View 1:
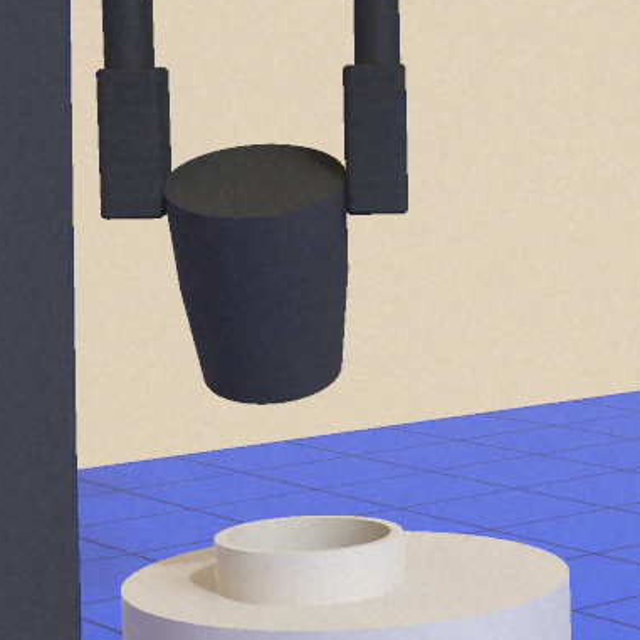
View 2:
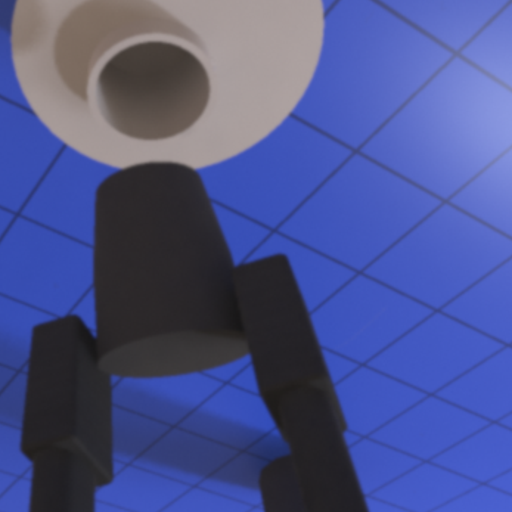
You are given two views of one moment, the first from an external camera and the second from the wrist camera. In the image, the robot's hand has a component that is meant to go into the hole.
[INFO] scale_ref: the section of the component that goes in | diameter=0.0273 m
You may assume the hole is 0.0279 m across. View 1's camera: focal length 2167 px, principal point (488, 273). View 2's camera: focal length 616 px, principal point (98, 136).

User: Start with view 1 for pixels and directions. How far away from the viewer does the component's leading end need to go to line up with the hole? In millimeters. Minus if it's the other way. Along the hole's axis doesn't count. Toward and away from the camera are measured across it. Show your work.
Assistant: View 1: leading end at (273, 370), hole at (308, 533)
View 2: leading end at (148, 190), hole at (152, 93)
Let g be the gap along the axis, d the offset away from view 1's camera, and s the offset to the right in view 1
s ≈ -5.0 mm
In view 1 it looks 27.1 mm out along the axis: 0.98 g + 0.2 d = 27.1
In view 2 it looks 20.4 mm out along the axis: 0.51 g - 0.81 d - 0.29 s = 20.4
Solving: g = 28.7 mm, d = -5.3 mm
So: 5.3

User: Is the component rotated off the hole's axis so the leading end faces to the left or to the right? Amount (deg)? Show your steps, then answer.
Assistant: Leading end at (273, 370)
30 mm back along its center line: (257, 205)
If it were straight, that would be at (266, 188)
The difference has a component of 9.4 px to the left
At about 6.22 px/mm, that's 9.4 / 6.22 = 1.5 mm
Its back end leans asin(1.5 / 30) = 3° that way, so its leading end points to the right
So: 3° right

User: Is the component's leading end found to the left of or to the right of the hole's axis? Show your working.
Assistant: Leading end at (273, 370), hole at (308, 533)
Gap along the axis ≈ 28.7 mm
Pushed straight in, it lands at (279, 541)
Its miss has a component of 29.9 px to the left
Scale that way ≈ 5.99 px/mm
Offset = 29.9 / 5.99 = 5.0 mm
So: Left

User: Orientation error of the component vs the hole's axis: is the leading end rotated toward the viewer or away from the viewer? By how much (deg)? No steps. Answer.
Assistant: 21° away
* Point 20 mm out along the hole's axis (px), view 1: (304, 416)
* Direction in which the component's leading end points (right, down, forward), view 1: [0.04, 0.90, 0.44]
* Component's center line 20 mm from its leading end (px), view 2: (164, 280)
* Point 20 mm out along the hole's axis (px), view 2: (157, 140)
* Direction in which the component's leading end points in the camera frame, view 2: [-0.10, -0.81, 0.57]
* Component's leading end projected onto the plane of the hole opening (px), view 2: (143, 117)

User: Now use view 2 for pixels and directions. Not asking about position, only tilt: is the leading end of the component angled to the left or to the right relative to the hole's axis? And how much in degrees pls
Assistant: 5° left

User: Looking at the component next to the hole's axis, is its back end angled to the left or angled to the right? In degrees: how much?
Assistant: 5° right
